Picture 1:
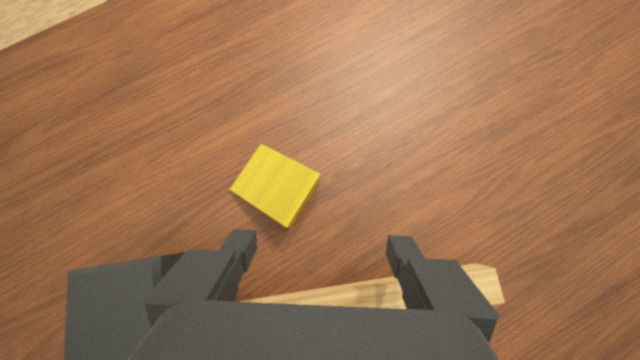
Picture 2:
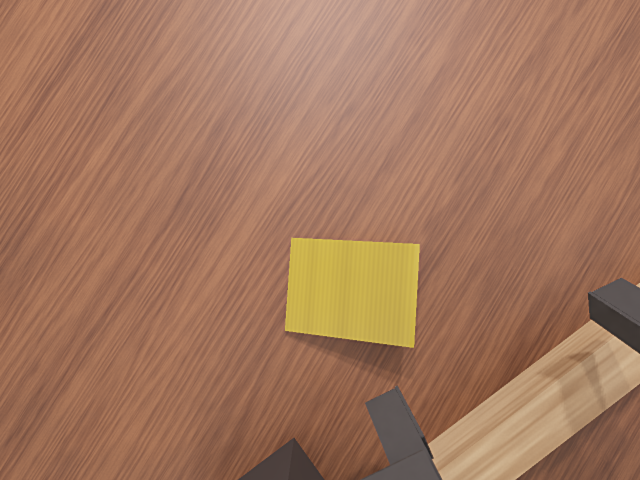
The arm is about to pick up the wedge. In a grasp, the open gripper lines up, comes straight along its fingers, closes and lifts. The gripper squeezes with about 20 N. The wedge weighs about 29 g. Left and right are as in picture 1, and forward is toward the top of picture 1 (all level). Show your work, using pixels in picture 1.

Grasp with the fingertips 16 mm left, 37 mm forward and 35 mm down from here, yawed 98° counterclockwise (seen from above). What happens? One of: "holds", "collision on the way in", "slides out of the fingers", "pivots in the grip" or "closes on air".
Open fingertips: (295, 141) and (304, 241)
Their height above the table: 9 mm
Way in: clear.
The fingers overlap it by 18 mm from their tips.
They meet a corner or a slope.
That's too steep for friction to hold.
Answer: slides out of the fingers
